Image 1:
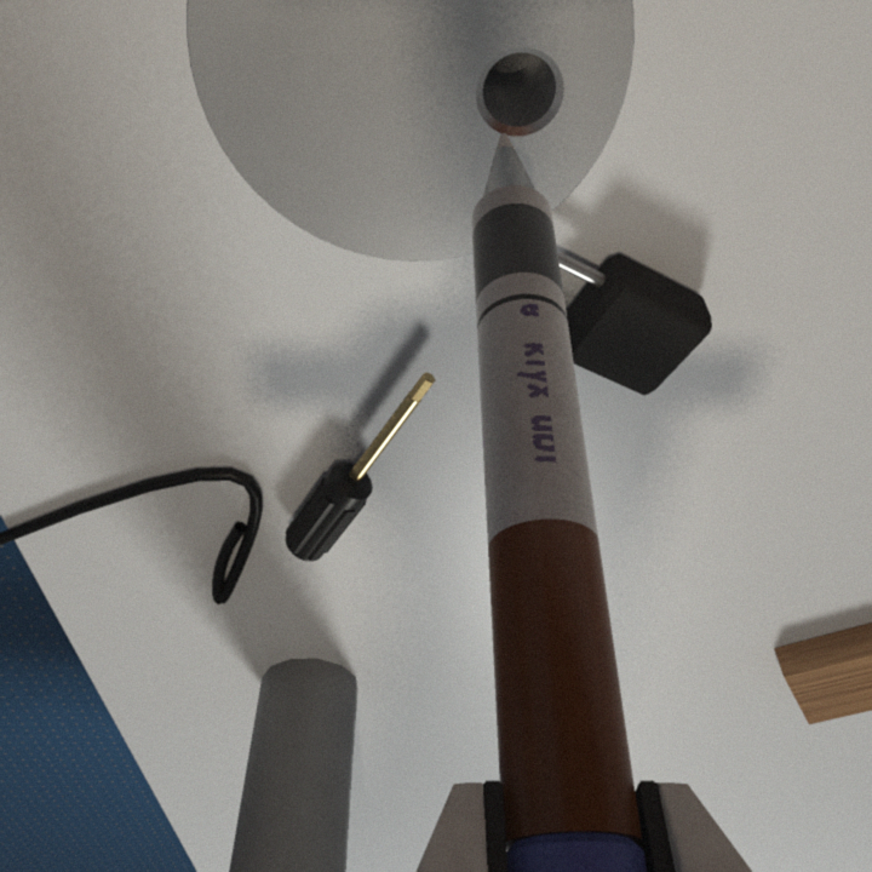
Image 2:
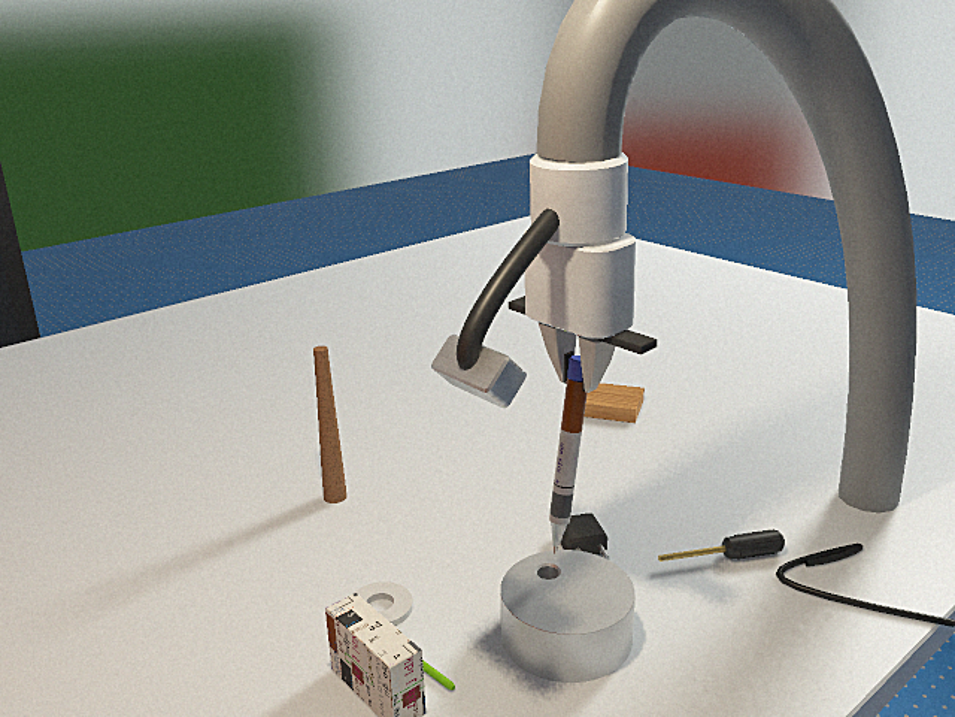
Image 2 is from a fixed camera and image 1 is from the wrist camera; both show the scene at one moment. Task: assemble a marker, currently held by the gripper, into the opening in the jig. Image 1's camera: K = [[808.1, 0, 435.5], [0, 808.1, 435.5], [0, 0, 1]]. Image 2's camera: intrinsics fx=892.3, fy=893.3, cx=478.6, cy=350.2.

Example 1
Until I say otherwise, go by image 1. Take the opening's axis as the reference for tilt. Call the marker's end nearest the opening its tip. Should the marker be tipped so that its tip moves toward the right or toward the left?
Its tip should move toward the left.
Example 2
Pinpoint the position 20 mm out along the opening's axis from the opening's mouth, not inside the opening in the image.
x=527, y=132
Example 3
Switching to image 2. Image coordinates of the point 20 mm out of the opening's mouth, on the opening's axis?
x=548, y=548
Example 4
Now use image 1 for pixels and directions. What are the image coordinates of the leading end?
x=503, y=136
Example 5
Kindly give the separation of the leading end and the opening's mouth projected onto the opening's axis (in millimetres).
16.4 mm
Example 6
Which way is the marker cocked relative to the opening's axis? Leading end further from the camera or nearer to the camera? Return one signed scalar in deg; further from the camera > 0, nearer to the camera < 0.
-9
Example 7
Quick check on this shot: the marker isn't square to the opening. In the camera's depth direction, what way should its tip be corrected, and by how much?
Away from the camera, 9°
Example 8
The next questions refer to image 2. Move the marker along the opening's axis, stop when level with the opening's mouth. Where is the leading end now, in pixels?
x=554, y=572
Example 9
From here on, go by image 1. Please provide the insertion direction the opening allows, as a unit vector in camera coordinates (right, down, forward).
[0.00, -0.69, 0.72]
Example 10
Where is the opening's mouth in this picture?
x=519, y=93
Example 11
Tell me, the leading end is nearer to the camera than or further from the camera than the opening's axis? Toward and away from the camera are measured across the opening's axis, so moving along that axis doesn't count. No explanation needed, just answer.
further
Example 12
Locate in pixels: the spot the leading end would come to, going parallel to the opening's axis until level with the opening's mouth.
x=499, y=104
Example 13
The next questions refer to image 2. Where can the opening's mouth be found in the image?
x=547, y=571
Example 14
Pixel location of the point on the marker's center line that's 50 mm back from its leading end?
x=563, y=489
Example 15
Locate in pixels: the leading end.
x=554, y=553
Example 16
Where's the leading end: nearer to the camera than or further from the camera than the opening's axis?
nearer
